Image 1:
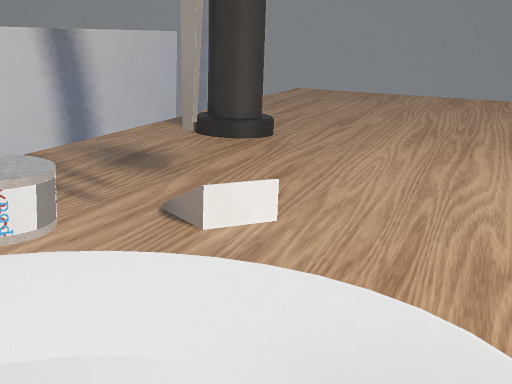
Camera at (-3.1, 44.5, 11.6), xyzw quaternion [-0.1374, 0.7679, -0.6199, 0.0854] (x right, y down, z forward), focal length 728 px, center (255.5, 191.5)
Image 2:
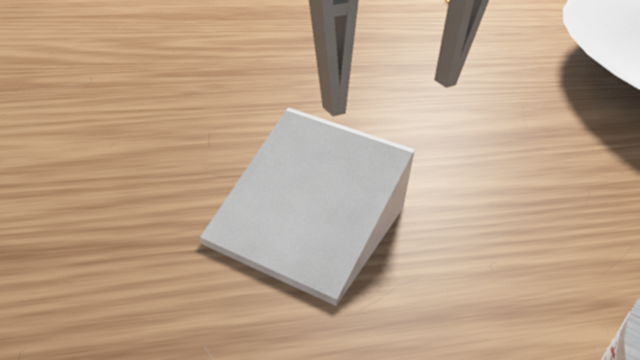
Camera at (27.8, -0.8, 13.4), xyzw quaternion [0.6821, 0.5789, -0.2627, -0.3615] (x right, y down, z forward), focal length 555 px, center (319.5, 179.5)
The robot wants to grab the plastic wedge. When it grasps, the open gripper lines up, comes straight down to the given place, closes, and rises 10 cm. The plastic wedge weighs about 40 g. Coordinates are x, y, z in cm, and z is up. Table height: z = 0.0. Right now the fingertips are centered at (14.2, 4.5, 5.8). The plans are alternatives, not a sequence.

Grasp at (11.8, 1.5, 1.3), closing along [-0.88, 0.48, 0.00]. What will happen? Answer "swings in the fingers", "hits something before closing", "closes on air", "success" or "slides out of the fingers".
hits something before closing

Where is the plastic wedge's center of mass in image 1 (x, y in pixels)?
(224, 202)

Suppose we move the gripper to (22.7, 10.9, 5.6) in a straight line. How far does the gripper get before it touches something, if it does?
All the way

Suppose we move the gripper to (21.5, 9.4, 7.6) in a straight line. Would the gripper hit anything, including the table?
No

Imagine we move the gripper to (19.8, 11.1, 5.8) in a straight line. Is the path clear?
Yes.
